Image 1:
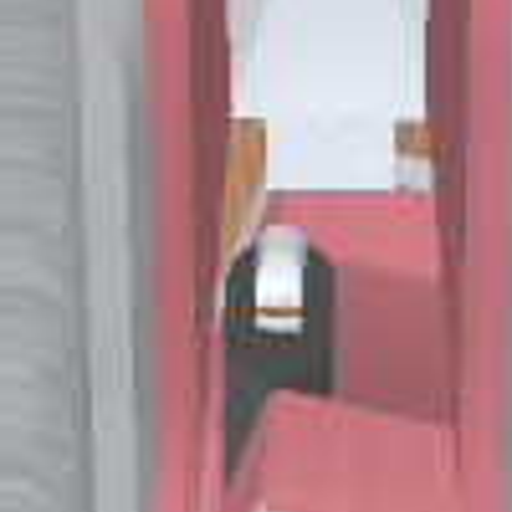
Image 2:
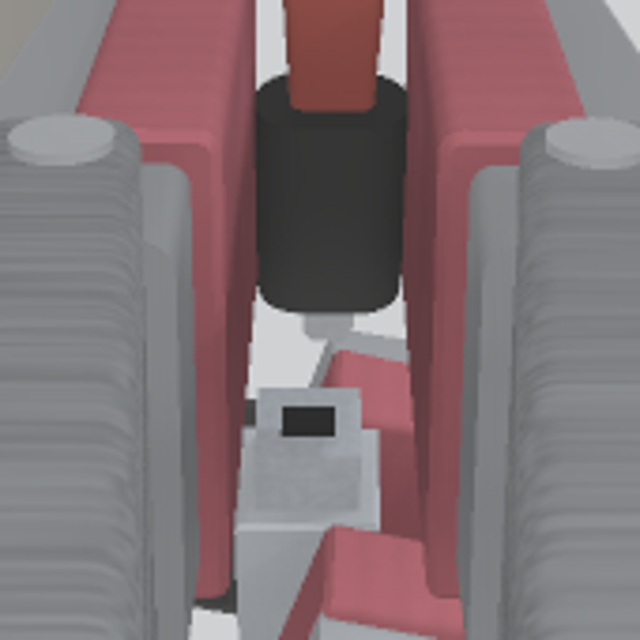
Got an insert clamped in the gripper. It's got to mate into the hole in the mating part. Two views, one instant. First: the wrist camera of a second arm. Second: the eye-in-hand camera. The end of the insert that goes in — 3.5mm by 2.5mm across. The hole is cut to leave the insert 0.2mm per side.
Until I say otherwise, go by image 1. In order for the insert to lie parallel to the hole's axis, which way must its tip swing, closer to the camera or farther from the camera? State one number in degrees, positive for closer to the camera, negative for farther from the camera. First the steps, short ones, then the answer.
Tip at (280, 240)
10 mm back along its center line: (278, 367)
If it were straight, that would be at (284, 367)
The difference has a component of 0.5 px closer to the camera
At about 13.75 px/mm, that's 0.5 / 13.75 = 0.0 mm
Its rear end leans asin(0.0 / 10) = 0° that way
Answer: 0
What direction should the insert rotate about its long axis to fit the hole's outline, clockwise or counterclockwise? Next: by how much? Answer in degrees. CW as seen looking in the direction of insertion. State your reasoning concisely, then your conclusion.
Across its tip, its midline runs from (267, 239) to (294, 240)
Matched to the hole, that would run from (267, 239) to (294, 240)
So it's rolled about 0°
Answer: 0°
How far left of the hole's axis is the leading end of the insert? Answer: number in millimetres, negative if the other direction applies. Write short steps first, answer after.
Tip at (280, 240), hole at (332, 138)
Gap along the axis ≈ 6.2 mm
Pushed straight in, it lands at (278, 155)
Its miss has a component of 53.8 px left
Scale that way ≈ 18.91 px/mm
Offset = 53.8 / 18.91 = 2.8 mm
Answer: 2.8
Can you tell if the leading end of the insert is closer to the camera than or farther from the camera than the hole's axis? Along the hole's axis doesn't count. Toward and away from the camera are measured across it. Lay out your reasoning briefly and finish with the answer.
Image 1: tip at (280, 240), hole at (332, 138)
Image 2: tip at (327, 334), hole at (308, 422)
Let g be the gap along the axis, d the offset away from image 1's camera, and s the offset to the right in image 1
s ≈ -2.8 mm
In image 1 it looks 5.4 mm out along the axis: 0.73 g - 0.69 d - 0.01 s = 5.4
In image 2 it looks 1.4 mm across the axis (right is positive): -1.0 d - 0.06 s = 1.4
Solving: g = 6.2 mm, d = -1.2 mm
Answer: closer
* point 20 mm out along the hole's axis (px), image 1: (334, 394)
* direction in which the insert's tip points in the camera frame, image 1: [0.03, -0.84, -0.55]
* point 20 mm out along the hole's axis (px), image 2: (308, 220)
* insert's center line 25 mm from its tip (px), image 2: (332, 51)
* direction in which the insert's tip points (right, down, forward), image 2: [-0.02, 0.81, 0.59]
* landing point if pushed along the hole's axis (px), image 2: (327, 392)
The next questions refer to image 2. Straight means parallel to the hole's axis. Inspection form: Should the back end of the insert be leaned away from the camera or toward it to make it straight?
The back end should be leaned 2° toward the camera.
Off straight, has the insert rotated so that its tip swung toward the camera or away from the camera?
Toward the camera
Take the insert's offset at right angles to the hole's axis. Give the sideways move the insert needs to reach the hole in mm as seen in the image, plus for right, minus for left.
-1.4 mm
